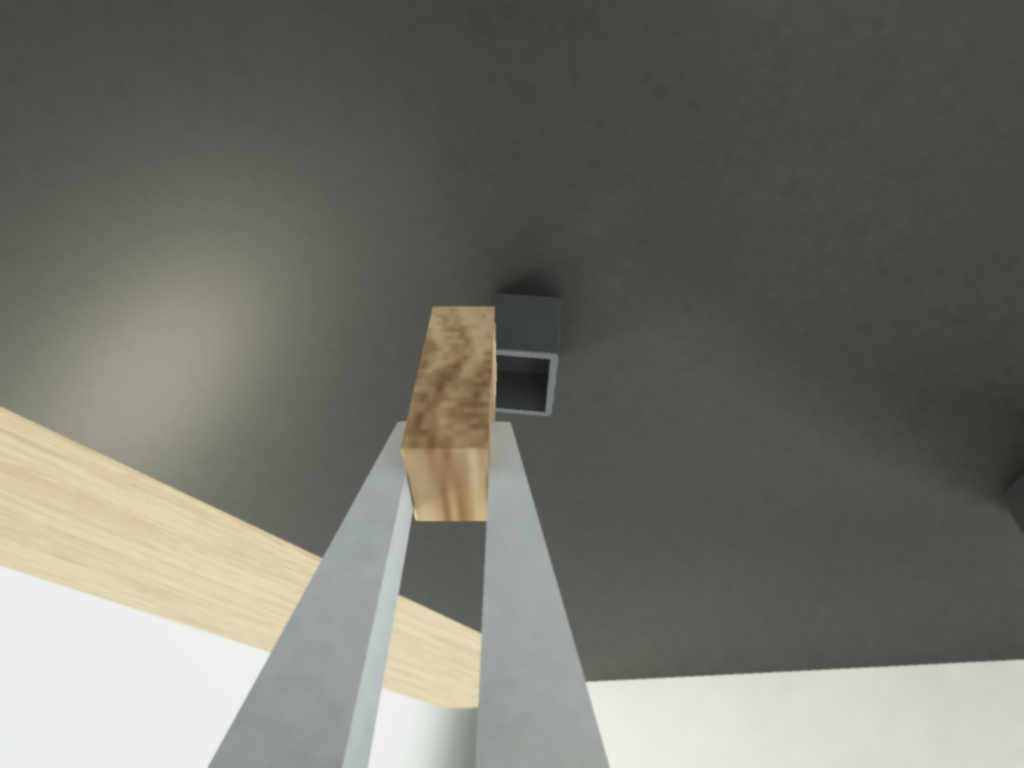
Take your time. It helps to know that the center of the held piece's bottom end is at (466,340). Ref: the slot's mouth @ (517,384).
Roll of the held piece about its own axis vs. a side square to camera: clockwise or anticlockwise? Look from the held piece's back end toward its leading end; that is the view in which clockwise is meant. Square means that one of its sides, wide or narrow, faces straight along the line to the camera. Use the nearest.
anticlockwise
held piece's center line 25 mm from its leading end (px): (460,392)
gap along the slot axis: 8.6 mm
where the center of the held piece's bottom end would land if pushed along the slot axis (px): (470,322)
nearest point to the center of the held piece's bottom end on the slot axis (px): (515,402)

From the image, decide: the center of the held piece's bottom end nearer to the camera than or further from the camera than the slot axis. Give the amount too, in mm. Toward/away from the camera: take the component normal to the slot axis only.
nearer, 26.4 mm

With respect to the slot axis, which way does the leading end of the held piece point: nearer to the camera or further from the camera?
further

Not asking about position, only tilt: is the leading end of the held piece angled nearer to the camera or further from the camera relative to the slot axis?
further
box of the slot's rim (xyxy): [487, 353, 550, 412]
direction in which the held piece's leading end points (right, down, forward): [0.00, -0.65, 0.76]
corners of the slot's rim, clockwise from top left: (487,353), (550,359), (545,412), (488,407)

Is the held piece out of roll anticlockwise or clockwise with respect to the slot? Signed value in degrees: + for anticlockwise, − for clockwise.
1
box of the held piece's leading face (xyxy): [436, 307, 494, 370]
